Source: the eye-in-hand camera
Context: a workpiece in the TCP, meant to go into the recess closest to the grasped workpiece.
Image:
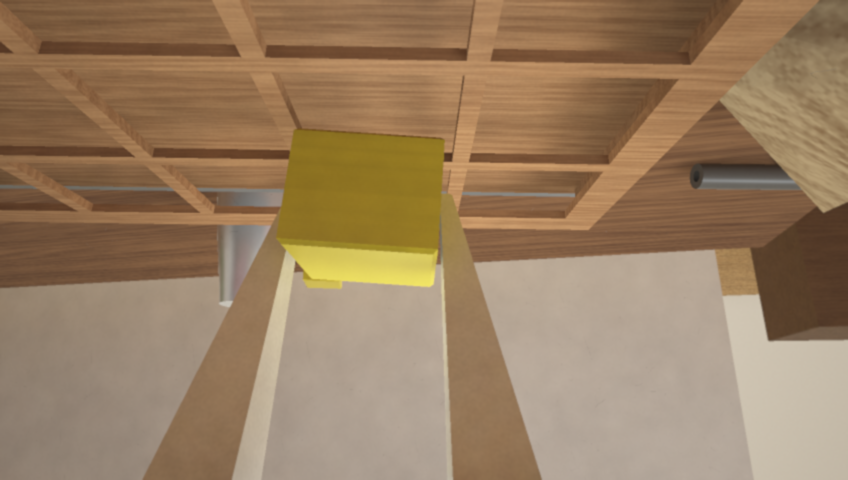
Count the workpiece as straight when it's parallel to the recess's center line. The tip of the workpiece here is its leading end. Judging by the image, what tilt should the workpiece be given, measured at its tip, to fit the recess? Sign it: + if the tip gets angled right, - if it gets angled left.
-3°
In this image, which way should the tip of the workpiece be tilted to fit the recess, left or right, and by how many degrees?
Left, 3 degrees
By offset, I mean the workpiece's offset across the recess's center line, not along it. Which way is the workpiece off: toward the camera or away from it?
Away from the camera, 5 mm.
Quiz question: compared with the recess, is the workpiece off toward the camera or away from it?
Away from it
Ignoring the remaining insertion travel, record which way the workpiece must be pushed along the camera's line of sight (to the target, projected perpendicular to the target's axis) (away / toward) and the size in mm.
Toward, 5 mm
